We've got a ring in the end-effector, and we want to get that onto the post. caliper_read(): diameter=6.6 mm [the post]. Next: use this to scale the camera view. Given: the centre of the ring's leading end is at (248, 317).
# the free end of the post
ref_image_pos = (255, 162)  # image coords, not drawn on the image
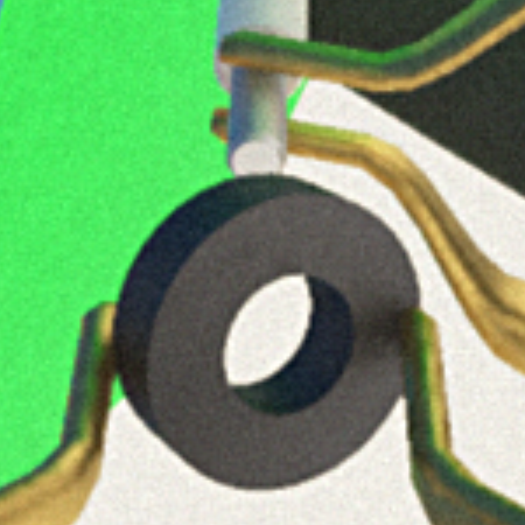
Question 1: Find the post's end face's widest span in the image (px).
48 px
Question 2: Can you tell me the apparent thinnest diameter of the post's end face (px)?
40 px
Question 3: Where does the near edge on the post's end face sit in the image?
(256, 142)
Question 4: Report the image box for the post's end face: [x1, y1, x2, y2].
[232, 142, 279, 182]
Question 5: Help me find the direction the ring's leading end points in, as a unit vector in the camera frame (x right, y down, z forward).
[-0.47, -0.29, 0.83]
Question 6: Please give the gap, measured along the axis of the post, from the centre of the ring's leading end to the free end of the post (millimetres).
33 mm
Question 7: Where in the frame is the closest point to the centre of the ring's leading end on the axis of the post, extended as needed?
(248, 361)
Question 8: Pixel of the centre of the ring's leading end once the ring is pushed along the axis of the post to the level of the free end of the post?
(256, 121)
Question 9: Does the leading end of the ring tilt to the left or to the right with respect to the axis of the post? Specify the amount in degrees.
Left, 29°
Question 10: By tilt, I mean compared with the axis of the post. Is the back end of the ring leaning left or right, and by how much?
Right, 29°
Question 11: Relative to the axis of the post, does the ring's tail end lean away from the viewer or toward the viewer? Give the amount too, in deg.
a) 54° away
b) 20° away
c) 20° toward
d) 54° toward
c
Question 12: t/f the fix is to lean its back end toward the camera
false
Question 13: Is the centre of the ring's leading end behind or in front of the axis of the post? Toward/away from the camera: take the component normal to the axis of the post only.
In front
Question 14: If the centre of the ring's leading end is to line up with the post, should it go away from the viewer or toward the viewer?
Away
